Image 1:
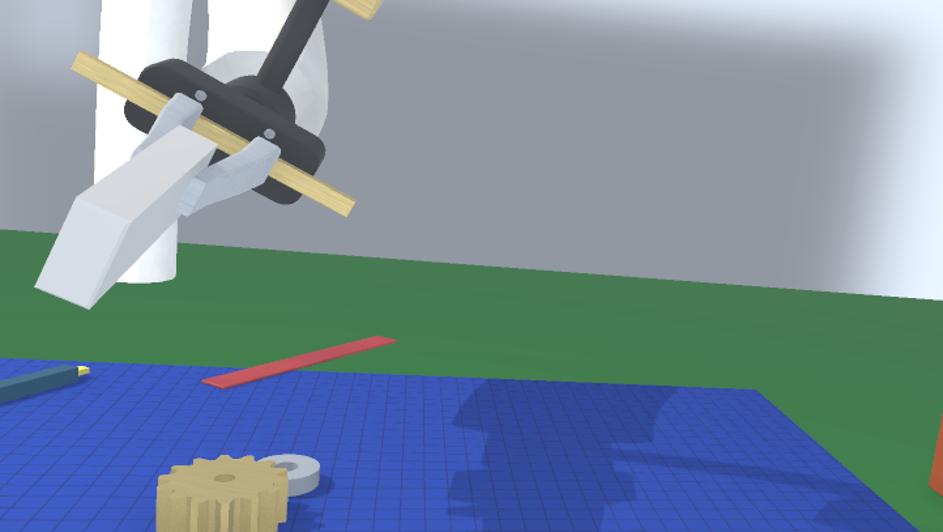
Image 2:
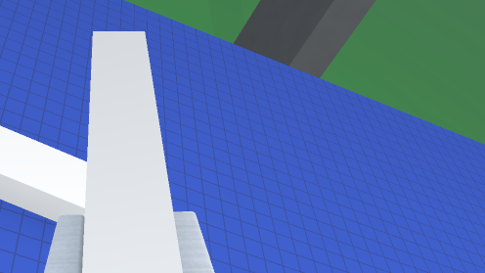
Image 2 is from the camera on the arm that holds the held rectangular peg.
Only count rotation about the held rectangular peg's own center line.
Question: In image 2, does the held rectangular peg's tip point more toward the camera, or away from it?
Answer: Away
